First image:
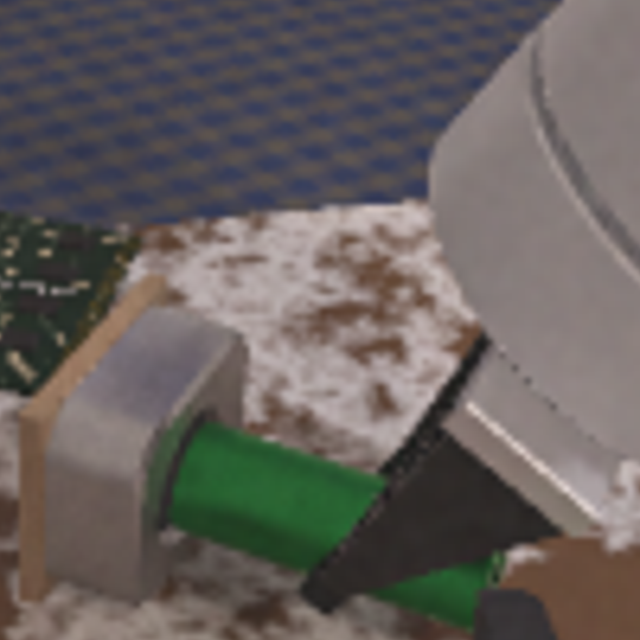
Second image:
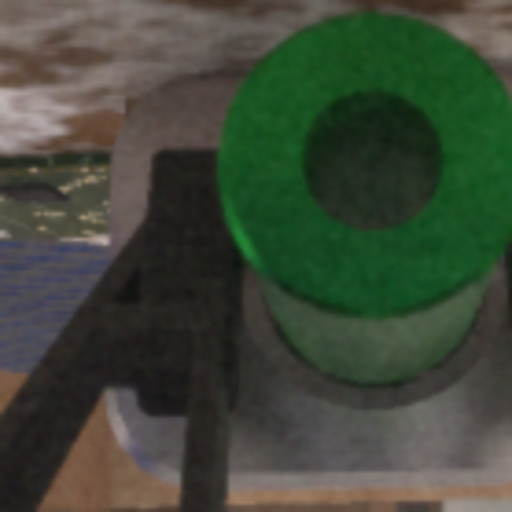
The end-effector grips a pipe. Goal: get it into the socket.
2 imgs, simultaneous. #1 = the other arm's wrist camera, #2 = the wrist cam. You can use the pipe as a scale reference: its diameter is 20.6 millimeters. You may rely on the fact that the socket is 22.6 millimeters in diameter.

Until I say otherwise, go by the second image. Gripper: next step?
It's lined up and straight, so slide it straight in.
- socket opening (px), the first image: [189, 476]
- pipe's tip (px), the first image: [195, 475]
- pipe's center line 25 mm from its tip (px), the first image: [325, 520]
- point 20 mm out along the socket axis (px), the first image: [293, 511]
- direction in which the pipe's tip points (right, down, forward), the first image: [-0.91, -0.32, 0.28]
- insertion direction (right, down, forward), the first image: [-0.91, -0.32, 0.28]
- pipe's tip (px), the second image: [374, 270]
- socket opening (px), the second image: [373, 266]
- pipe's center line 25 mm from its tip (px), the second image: [374, 231]
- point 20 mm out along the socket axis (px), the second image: [372, 235]
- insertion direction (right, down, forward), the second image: [0.01, 0.37, 0.93]
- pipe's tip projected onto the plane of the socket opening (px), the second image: [374, 272]
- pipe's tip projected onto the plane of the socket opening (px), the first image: [189, 474]

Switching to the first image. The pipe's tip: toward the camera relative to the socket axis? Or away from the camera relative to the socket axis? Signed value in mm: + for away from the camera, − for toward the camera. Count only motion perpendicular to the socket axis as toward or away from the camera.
-0.5
